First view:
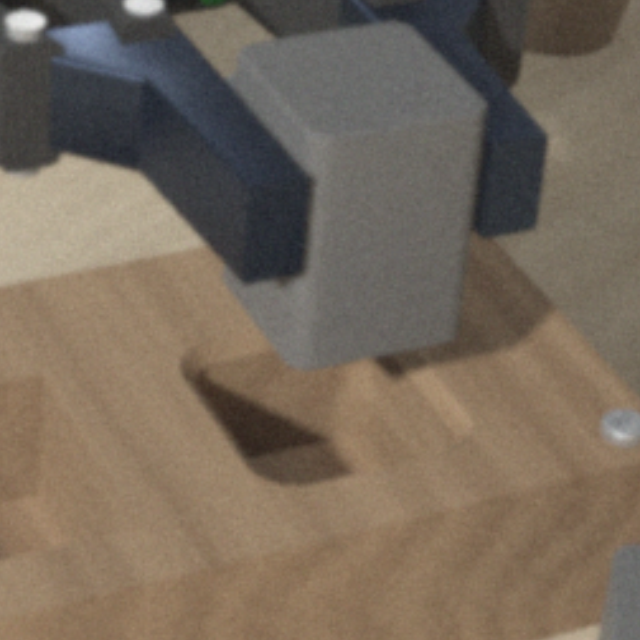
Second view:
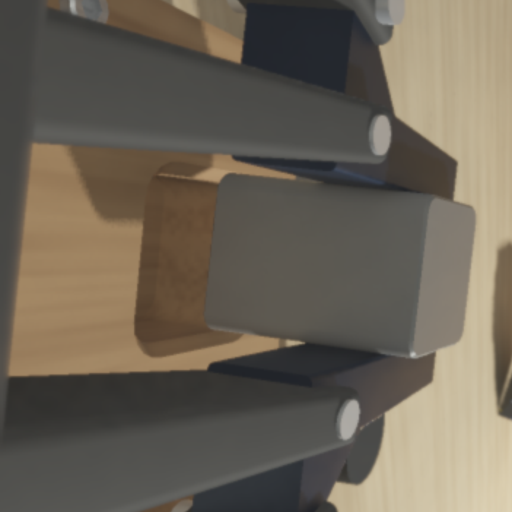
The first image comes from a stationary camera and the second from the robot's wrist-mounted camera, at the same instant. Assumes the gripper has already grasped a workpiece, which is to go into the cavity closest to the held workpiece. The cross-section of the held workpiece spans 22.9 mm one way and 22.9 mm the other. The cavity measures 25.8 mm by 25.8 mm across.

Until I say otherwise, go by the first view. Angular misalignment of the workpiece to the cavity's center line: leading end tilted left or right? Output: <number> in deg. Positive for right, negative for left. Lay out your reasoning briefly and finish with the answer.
Leading end at (339, 307)
30 mm back along its center line: (360, 87)
If it were straight, that would be at (364, 91)
The difference has a component of 4.0 px left
At about 8.72 px/mm, that's 4.0 / 8.72 = 0.5 mm
Its tail end leans asin(0.5 / 30) = 1° that way, so its leading end points right
Final answer: +1

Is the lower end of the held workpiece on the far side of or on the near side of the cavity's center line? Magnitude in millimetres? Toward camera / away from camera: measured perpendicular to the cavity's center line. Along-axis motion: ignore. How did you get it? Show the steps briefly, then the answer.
The first view: leading end at (339, 307), cavity at (325, 395)
The second view: leading end at (257, 252), cavity at (207, 259)
Let g be the gap along the axis, d the offset away from the first view's camera, and s the offset to the right in the first view
s ≈ 0.5 mm
In the first view it looks 10.7 mm out along the axis: 0.81 g + 0.59 d = 10.7
In the second view it looks 6.7 mm out along the axis: 0.82 g - 0.51 d + 0.24 s = 6.7
Solving: g = 10.4 mm, d = 3.8 mm
Final answer: far side, 3.8 mm

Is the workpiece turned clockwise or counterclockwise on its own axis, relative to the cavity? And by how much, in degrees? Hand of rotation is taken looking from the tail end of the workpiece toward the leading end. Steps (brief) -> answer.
Across its leading end, its midline runs from (256, 323) to (420, 291)
Matched to the cavity, that would run from (257, 324) to (419, 290)
So it's rolled about 1° clockwise
Final answer: clockwise, 1°

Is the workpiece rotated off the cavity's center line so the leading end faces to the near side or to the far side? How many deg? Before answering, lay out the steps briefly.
If it were straight, the workpiece would be seen about 55° from end-on
It's seen about 57° from end-on
Its tail end leans 57 - 55 = 2° to the far side, so its leading end points to the near side
Final answer: near side, 2°
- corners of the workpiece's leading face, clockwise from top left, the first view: (219, 275), (380, 244), (462, 339), (295, 373)
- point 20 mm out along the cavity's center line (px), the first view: (340, 257)
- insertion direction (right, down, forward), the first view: [-0.09, 0.83, 0.55]
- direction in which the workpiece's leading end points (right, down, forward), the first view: [-0.07, 0.85, 0.52]
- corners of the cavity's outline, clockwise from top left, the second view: (158, 171), (260, 188), (246, 329), (141, 348)
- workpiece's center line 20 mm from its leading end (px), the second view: (376, 267)
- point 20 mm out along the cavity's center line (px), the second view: (323, 274)
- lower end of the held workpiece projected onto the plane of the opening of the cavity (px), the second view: (196, 244)
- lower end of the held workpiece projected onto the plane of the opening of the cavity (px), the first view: (331, 377)
